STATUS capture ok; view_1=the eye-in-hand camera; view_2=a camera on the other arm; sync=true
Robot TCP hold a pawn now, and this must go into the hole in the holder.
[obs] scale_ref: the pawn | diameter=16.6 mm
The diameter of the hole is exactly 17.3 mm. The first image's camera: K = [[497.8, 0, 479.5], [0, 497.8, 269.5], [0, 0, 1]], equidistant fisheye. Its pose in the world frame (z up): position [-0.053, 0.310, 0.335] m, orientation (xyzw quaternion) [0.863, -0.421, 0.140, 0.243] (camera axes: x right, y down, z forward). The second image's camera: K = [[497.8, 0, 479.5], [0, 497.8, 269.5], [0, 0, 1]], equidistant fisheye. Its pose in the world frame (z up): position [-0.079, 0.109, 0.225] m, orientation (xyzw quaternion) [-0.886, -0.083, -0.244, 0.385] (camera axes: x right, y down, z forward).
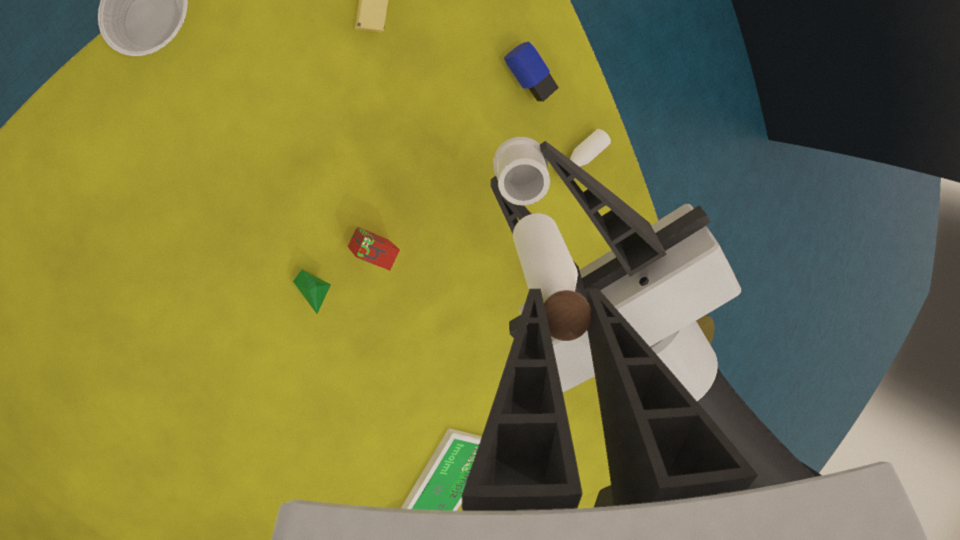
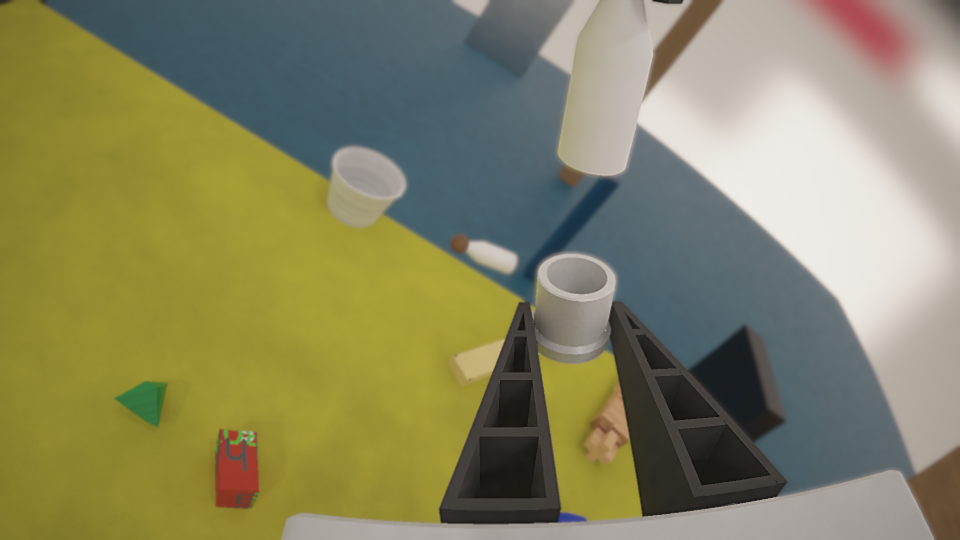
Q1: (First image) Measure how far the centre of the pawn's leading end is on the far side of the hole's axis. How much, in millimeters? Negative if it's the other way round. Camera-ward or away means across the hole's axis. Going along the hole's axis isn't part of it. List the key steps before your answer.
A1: The first image: leading end at (535, 232), hole at (524, 182)
The second image: leading end at (591, 159), hole at (577, 274)
Let g be the gap along the axis, d the offset away from the first image's camera, and s the offset to the right in the first image
s ≈ 0.9 mm
In the first image it looks 18.6 mm out along the axis: 0.44 g + 0.9 d = 18.6
In the second image it looks 27.2 mm out along the axis: 0.81 g - 0.57 d - 0.14 s = 27.2
Solving: g = 35.9 mm, d = 3.1 mm
So: 3.1
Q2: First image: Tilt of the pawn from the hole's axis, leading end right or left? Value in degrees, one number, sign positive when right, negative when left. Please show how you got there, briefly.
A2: Leading end at (535, 232)
50 mm back along its center line: (569, 323)
If it were straight, that would be at (550, 324)
The difference has a component of 18.6 px right
At about 3.51 px/mm, that's 18.6 / 3.51 = 5.3 mm
Its tail end leans asin(5.3 / 50) = 6° that way, so its leading end points left
So: -6
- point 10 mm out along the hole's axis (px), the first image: (525, 193)
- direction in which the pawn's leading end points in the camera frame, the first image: [-0.11, -0.57, 0.81]
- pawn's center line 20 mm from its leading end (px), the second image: (608, 80)
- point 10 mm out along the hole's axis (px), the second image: (581, 244)
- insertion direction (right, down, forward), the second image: [0.00, 0.81, 0.59]
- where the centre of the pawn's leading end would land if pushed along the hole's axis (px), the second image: (576, 282)
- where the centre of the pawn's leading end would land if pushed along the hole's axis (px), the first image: (527, 189)
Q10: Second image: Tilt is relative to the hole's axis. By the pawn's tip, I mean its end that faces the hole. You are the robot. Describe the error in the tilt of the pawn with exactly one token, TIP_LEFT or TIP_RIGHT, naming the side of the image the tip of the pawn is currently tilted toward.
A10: TIP_LEFT
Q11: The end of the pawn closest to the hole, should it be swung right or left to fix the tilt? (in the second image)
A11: It should be swung right.
